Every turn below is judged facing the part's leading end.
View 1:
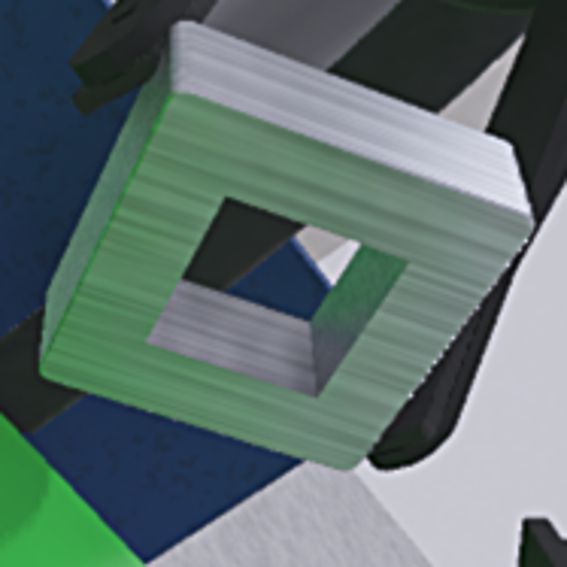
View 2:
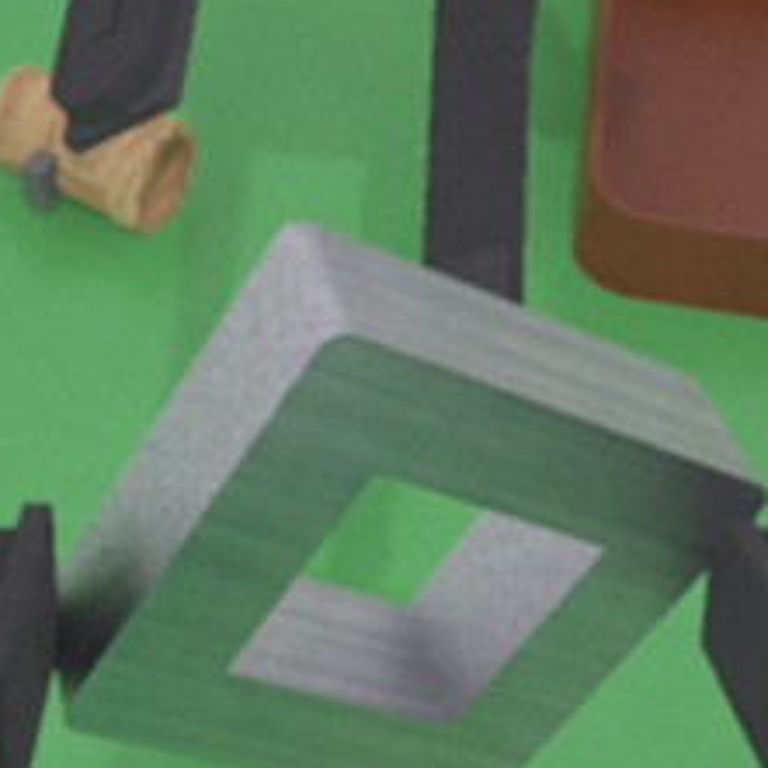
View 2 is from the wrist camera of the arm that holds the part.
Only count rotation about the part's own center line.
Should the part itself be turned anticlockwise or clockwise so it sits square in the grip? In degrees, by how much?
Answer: 31 degrees clockwise
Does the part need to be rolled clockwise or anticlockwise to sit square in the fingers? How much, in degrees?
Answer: 31 degrees clockwise
